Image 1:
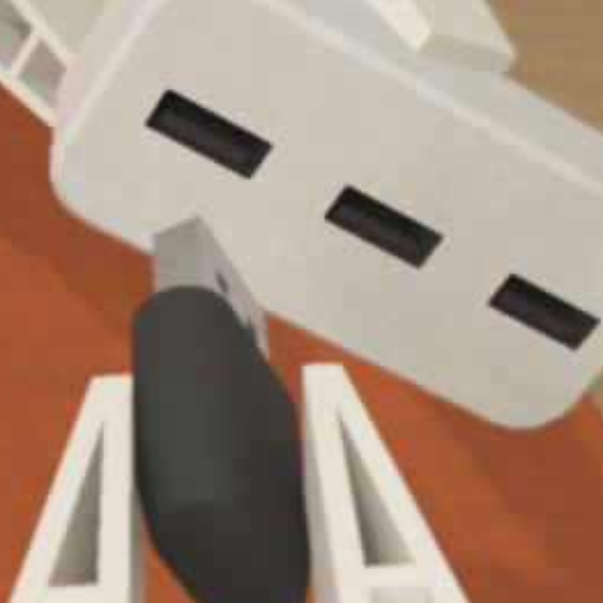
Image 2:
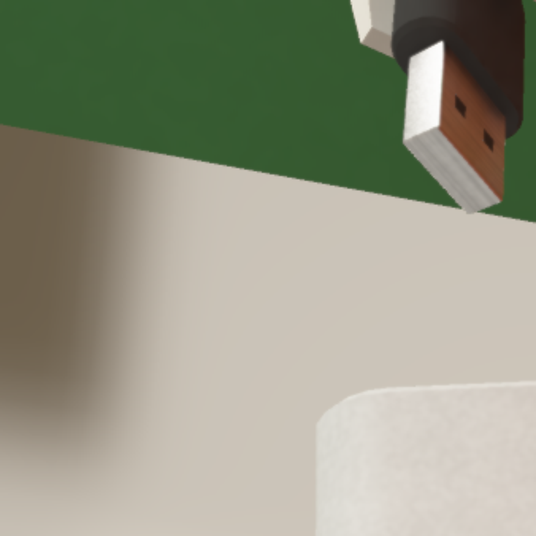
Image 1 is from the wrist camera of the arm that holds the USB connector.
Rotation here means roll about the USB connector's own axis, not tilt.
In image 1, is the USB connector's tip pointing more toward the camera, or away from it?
Away
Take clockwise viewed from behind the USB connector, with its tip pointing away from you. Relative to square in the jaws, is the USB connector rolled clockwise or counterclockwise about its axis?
Counterclockwise
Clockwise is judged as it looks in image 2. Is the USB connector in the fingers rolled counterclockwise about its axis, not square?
No
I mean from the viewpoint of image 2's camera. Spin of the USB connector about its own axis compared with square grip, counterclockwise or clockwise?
Clockwise
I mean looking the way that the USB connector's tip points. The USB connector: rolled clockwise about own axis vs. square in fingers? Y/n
No
